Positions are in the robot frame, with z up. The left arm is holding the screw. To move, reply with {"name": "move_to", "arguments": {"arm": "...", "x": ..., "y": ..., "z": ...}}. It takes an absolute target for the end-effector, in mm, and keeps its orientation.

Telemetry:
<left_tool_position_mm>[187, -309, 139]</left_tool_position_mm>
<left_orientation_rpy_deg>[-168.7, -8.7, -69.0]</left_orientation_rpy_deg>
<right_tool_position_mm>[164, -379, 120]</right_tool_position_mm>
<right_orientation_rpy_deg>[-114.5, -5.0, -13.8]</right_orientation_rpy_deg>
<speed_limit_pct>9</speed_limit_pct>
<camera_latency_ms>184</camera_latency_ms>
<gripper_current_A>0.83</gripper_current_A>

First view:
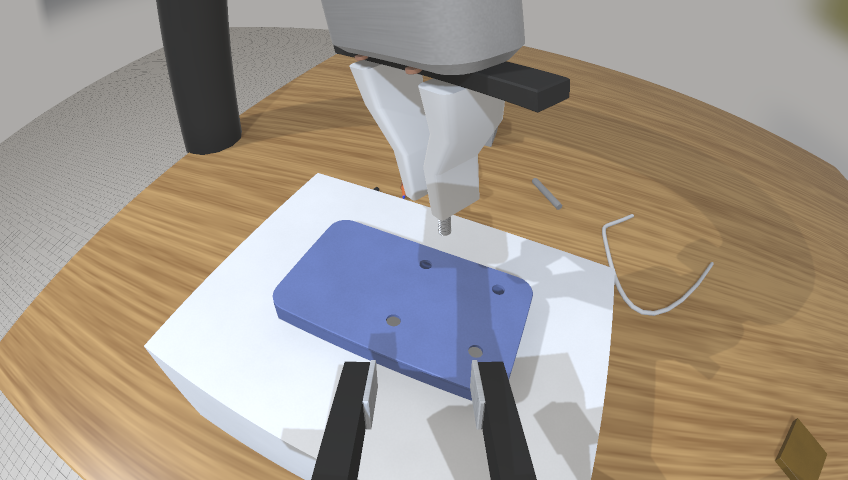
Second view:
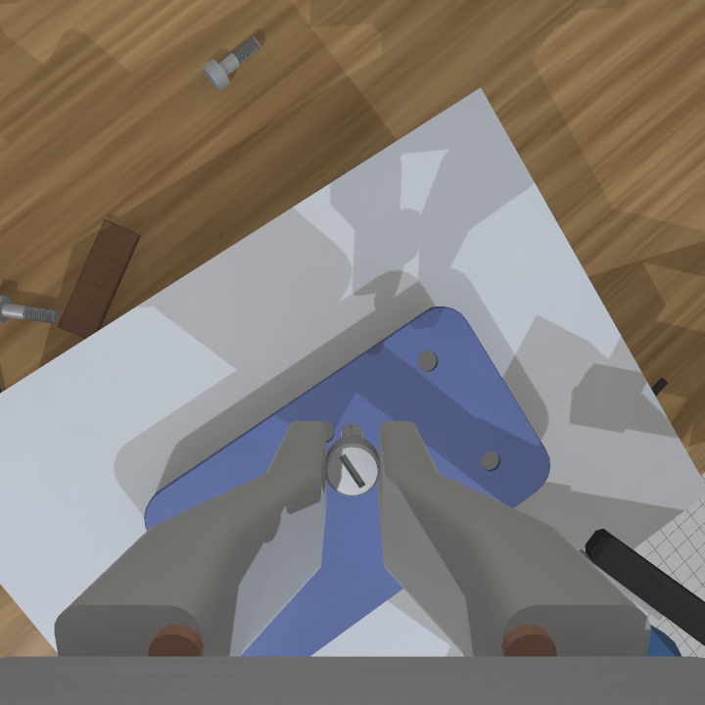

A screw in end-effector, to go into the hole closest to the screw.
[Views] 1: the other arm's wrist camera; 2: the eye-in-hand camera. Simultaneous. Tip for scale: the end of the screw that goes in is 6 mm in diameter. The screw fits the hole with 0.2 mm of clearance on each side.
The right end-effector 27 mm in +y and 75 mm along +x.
{"name": "move_to", "arguments": {"arm": "right", "x": 239, "y": -352, "z": 120}}
